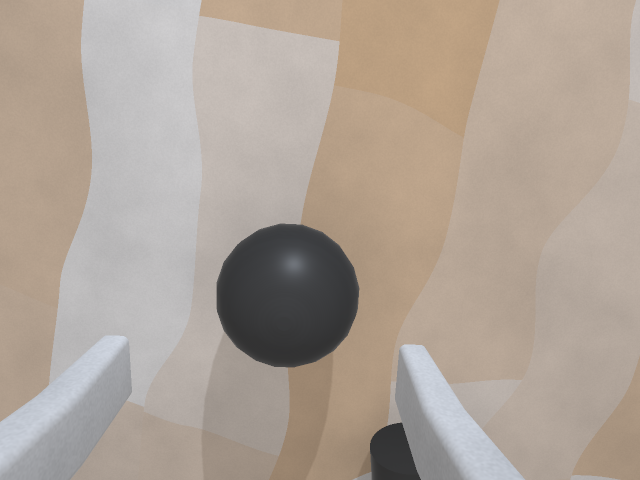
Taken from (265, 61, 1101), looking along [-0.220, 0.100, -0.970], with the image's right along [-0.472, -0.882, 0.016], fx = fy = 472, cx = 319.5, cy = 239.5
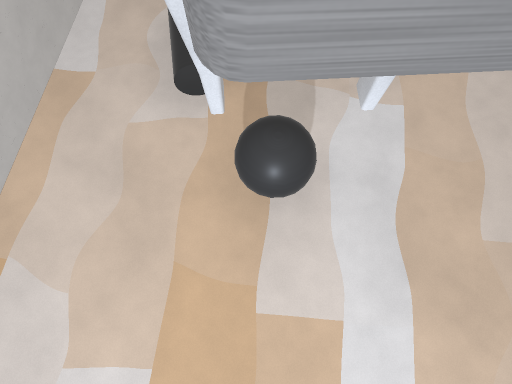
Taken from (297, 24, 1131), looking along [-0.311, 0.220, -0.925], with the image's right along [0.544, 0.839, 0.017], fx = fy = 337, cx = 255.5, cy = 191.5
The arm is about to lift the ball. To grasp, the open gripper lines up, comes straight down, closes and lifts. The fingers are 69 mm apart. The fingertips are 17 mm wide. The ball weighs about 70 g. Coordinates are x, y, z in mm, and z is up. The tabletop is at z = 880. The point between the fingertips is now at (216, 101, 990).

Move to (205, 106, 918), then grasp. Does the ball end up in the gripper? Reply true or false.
true

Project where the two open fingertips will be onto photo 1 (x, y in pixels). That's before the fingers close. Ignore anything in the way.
(200, 304) and (367, 310)

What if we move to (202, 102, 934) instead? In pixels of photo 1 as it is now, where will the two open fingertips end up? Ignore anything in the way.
(203, 321) and (385, 326)

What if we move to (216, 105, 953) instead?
(163, 315) and (368, 322)

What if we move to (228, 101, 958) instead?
(146, 283) and (362, 290)

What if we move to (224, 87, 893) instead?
(227, 230) and (379, 236)

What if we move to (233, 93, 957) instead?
(160, 260) and (378, 268)

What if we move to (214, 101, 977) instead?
(150, 346) and (391, 353)

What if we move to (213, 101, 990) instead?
(136, 375) and (401, 383)

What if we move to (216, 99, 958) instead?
(175, 312) and (386, 319)
